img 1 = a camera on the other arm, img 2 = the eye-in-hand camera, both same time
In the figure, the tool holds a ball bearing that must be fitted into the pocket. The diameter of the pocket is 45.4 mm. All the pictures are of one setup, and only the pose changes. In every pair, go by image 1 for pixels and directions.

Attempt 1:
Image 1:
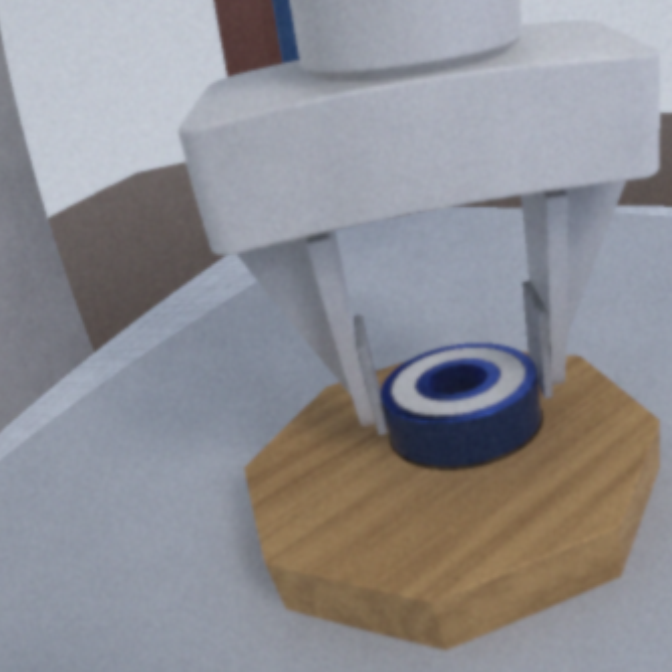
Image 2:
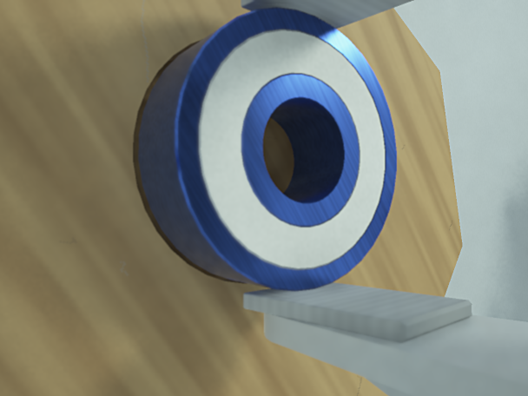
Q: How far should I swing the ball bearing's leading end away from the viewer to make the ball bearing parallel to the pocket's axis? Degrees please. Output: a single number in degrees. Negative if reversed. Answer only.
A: 0

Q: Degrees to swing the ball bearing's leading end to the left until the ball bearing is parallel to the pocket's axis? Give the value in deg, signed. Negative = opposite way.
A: 0

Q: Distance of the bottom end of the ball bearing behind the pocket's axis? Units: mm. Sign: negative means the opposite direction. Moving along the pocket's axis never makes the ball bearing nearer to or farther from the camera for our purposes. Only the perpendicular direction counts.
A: 0.0
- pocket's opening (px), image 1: [465, 423]
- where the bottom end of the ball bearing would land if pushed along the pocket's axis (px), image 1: [465, 423]

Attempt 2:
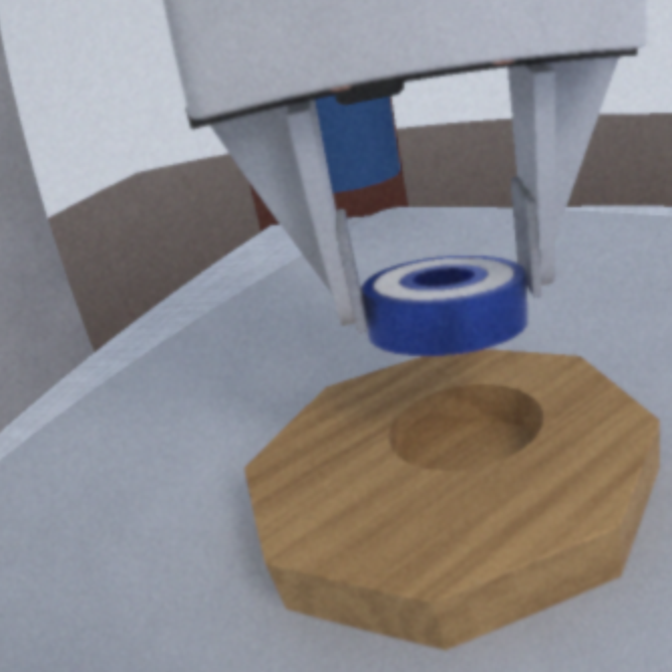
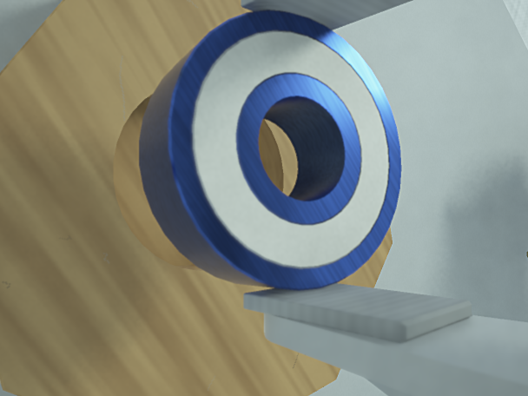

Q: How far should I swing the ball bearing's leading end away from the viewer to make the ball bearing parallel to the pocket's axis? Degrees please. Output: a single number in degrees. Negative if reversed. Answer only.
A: 4

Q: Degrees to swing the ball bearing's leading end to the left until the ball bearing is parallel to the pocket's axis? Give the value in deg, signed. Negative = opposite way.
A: -4

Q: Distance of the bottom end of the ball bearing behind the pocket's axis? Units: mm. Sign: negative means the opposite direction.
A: 5.0
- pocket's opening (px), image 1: [465, 423]
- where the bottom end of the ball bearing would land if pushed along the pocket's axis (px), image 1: [463, 415]

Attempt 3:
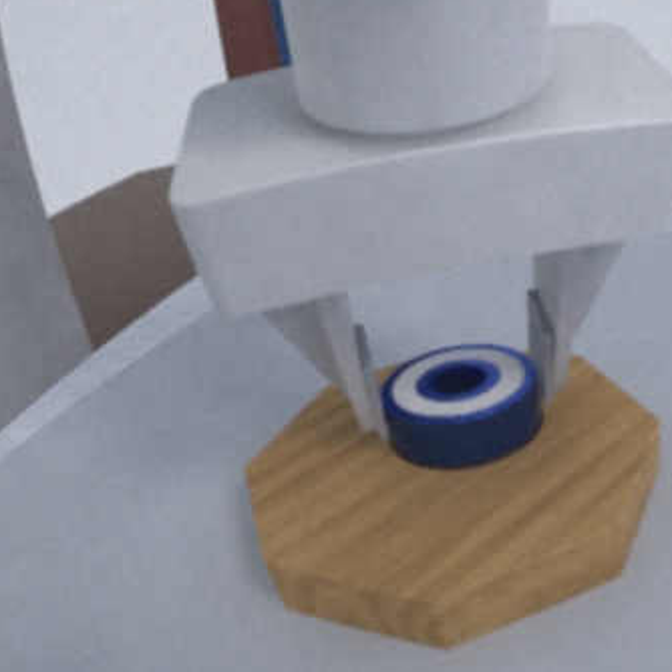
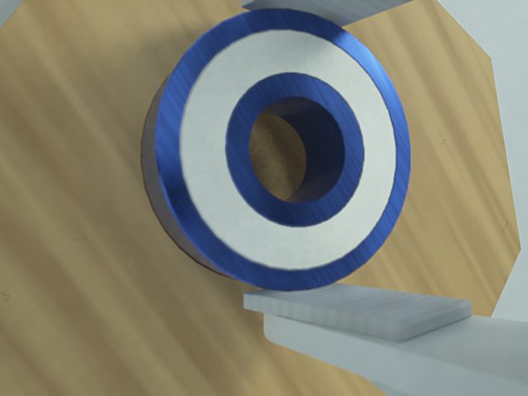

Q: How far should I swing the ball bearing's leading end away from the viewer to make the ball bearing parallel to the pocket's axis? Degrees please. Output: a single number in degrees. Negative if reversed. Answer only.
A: 0

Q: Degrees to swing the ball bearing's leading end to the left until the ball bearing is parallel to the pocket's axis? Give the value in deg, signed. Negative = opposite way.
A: 0

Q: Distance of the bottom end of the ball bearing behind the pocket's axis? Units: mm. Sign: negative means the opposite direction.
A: 0.4
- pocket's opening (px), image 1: [465, 423]
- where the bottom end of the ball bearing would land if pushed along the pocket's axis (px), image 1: [465, 422]

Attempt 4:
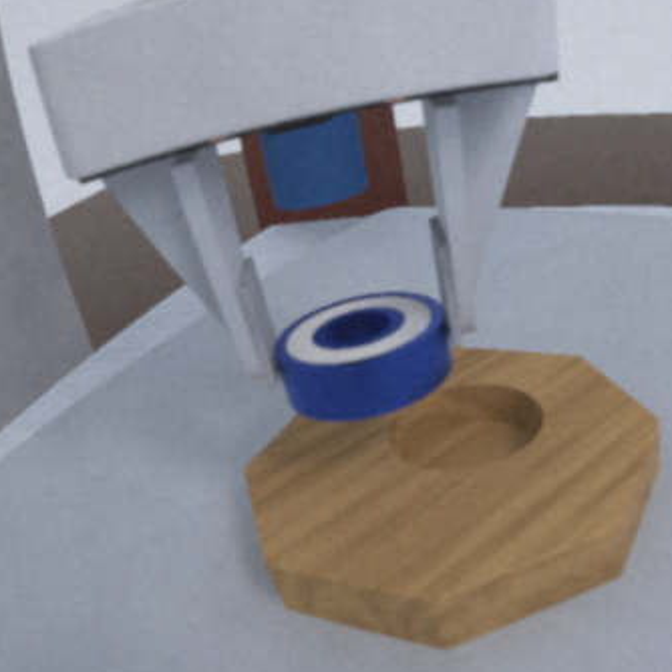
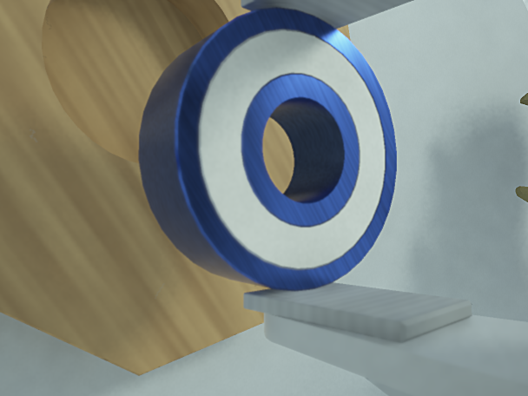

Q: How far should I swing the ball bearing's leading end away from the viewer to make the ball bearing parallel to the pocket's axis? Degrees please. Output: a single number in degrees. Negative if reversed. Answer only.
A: 0

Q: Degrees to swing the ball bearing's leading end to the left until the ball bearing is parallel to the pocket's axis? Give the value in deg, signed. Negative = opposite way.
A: 0

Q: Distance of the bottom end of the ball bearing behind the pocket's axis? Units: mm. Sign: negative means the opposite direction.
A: -8.8
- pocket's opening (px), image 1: [465, 423]
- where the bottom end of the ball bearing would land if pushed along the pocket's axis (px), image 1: [389, 457]

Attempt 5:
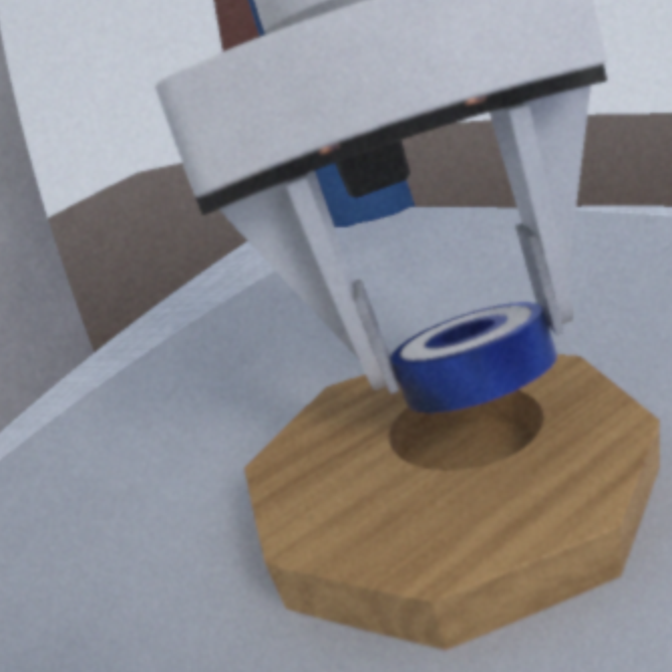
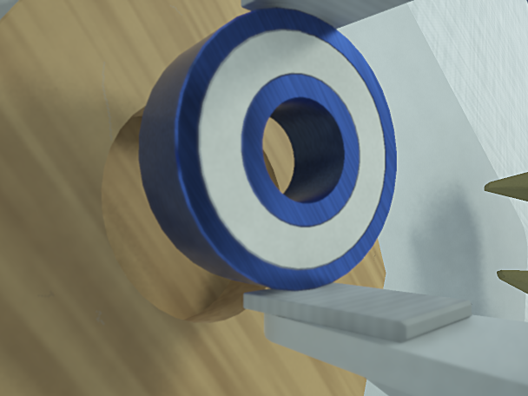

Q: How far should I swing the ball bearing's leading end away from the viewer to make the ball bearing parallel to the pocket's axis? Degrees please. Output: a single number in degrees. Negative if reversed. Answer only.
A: 11

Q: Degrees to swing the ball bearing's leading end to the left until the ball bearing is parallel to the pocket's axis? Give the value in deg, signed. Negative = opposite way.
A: 9

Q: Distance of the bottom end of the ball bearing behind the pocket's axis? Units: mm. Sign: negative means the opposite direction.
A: 0.1
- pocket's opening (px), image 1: [465, 423]
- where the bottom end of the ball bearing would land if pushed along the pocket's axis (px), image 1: [487, 419]

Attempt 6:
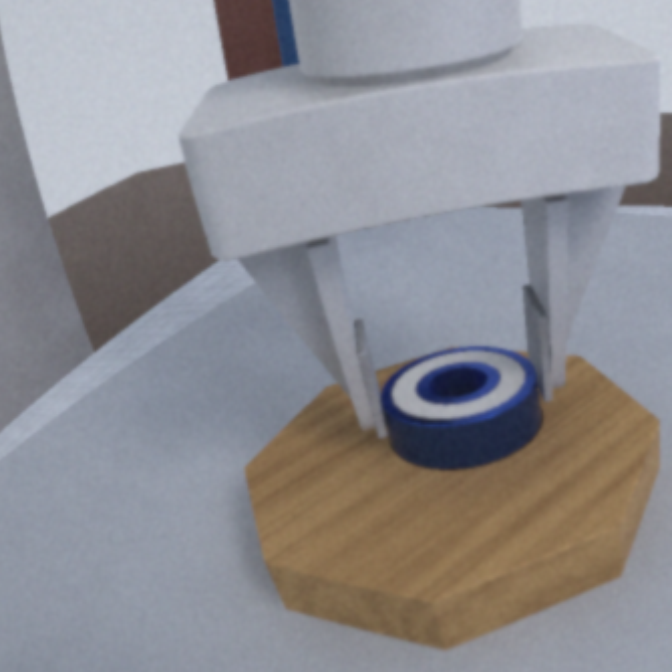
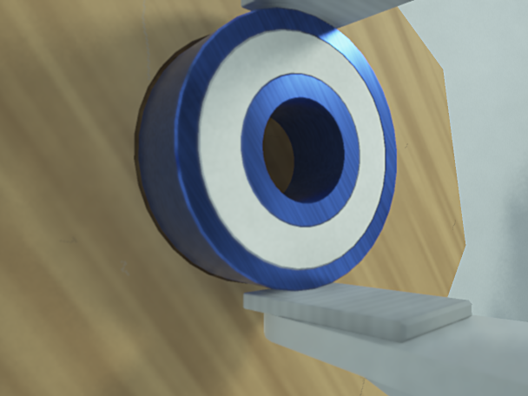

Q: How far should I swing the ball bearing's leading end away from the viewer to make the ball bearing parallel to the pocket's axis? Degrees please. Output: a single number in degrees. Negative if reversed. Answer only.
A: 0

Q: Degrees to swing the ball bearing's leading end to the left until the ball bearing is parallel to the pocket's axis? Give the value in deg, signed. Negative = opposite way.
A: 0

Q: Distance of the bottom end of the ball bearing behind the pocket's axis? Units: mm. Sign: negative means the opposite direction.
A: -0.2
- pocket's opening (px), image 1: [465, 423]
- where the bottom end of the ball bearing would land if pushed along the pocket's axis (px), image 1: [465, 424]
